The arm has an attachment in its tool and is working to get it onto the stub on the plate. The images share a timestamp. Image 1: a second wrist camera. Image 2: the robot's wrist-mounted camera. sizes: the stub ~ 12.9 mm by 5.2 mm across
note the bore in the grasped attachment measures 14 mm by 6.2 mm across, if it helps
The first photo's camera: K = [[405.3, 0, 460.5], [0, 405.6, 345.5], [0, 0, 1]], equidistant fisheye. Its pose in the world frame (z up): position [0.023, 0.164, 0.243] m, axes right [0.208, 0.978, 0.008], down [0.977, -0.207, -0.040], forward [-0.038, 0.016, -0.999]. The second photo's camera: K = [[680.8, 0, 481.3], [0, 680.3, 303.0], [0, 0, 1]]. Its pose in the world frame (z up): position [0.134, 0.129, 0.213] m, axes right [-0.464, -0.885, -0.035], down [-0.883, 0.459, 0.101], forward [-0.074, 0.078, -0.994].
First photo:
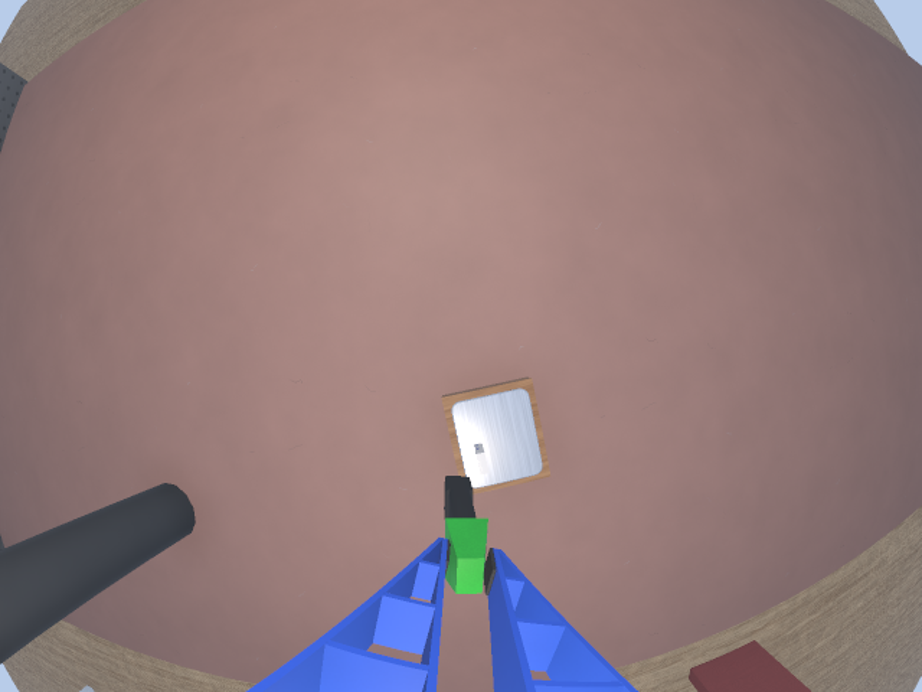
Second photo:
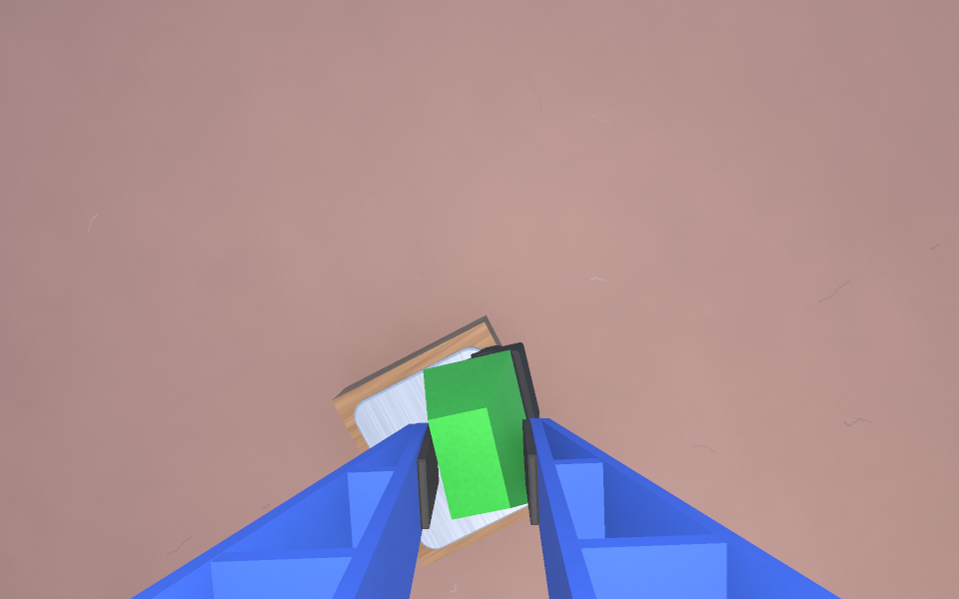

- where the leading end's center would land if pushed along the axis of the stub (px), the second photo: [507, 378]
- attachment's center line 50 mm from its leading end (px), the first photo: [463, 535]
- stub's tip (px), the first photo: [482, 463]
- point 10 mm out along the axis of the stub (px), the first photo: [483, 468]
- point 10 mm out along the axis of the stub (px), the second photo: [473, 453]
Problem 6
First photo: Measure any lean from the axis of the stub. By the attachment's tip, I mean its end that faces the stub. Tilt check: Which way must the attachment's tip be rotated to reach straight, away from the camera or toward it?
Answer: The tip must be rotated 5° away from the camera.
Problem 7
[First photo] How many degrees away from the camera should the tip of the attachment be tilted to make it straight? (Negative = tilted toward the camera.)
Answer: 5°
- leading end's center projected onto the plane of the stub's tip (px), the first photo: [456, 490]
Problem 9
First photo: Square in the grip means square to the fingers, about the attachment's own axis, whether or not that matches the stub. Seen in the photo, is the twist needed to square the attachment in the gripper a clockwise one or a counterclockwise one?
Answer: It's a clockwise twist.
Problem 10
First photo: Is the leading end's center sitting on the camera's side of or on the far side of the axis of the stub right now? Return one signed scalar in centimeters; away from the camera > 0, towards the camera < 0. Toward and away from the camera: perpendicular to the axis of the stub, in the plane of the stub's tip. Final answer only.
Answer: 1.4
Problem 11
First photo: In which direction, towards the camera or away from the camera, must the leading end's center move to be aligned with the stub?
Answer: towards
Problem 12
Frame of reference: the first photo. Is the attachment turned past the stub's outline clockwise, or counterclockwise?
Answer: clockwise
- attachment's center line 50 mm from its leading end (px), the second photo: [490, 420]
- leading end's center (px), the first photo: [456, 493]
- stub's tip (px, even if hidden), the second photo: [474, 442]
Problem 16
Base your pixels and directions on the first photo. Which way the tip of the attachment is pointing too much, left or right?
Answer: It points too much to the left.
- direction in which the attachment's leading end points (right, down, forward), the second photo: [0.12, -0.04, 0.99]
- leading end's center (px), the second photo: [508, 383]
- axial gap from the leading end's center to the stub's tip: 0.6 cm
